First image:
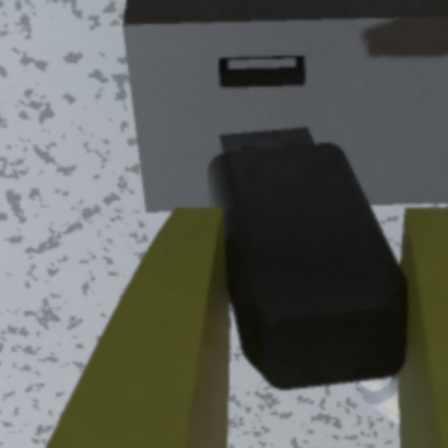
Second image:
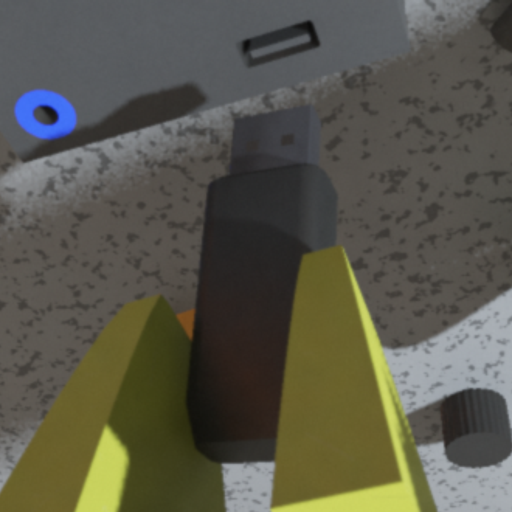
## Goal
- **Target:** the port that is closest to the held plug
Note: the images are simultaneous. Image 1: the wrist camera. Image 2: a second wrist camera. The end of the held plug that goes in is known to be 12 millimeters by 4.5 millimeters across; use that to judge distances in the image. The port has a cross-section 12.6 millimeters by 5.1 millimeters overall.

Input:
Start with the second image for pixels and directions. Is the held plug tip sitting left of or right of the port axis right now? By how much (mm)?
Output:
0.0 mm
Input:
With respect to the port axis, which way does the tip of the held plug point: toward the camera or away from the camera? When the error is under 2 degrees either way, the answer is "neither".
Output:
toward
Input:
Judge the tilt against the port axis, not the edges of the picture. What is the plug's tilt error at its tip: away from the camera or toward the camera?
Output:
The tip is off by 13.4° toward the camera.
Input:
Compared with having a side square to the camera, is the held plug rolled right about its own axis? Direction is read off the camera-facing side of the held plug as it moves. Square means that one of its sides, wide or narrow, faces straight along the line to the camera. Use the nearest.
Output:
no
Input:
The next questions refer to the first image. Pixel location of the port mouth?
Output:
x=262, y=71
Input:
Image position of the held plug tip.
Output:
x=264, y=145
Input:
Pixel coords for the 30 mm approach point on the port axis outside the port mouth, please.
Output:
x=266, y=198
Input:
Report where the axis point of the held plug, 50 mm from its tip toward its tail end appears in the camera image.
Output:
x=334, y=345
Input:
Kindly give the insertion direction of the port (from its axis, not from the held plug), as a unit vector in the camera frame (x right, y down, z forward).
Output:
[-0.05, -0.68, 0.73]
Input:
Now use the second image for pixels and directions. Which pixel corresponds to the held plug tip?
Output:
x=277, y=119
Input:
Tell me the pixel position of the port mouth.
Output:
x=278, y=44
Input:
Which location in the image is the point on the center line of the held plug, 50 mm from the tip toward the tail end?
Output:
x=254, y=445
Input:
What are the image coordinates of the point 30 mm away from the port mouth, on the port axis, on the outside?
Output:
x=277, y=175
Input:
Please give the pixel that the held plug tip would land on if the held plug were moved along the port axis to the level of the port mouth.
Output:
x=278, y=43
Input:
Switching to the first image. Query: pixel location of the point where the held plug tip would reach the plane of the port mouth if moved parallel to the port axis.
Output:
x=262, y=72
